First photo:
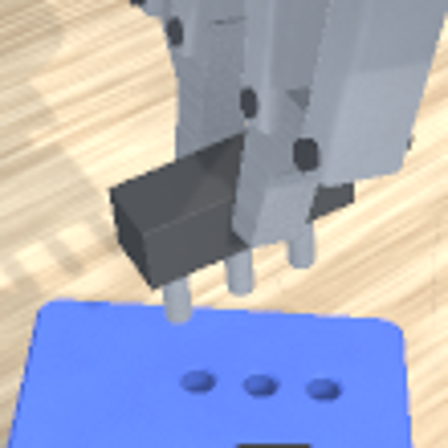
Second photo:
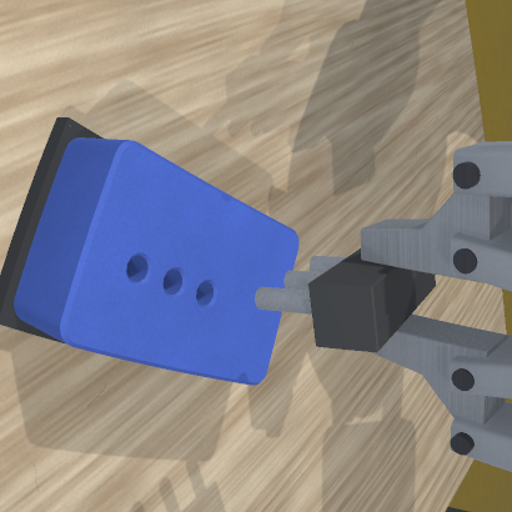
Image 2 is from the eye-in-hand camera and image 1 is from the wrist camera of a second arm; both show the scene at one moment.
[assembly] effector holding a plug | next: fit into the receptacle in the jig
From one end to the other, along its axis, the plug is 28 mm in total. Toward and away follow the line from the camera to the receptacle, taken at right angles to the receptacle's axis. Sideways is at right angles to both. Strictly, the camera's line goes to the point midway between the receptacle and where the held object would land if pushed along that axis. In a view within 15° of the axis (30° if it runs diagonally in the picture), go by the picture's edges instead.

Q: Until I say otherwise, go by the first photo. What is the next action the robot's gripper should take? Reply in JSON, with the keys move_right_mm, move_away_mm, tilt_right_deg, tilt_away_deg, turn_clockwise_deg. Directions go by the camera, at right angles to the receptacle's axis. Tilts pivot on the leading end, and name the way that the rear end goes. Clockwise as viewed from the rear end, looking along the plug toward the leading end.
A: {"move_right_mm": 4.7, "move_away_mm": 7.0, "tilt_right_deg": 6, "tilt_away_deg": 7, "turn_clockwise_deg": 30}
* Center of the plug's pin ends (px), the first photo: (241, 286)
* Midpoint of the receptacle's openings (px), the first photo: (260, 383)
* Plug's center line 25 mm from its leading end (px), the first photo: (231, 179)
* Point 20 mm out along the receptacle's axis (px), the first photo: (266, 305)
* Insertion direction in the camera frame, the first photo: [0.03, 0.74, 0.67]
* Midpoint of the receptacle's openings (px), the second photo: (174, 282)
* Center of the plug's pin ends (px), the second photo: (289, 280)
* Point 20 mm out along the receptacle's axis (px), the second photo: (234, 297)
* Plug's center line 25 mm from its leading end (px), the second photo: (395, 286)
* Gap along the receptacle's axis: 30.1 mm
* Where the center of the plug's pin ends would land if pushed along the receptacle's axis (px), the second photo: (195, 261)
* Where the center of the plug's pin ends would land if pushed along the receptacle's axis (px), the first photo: (233, 407)
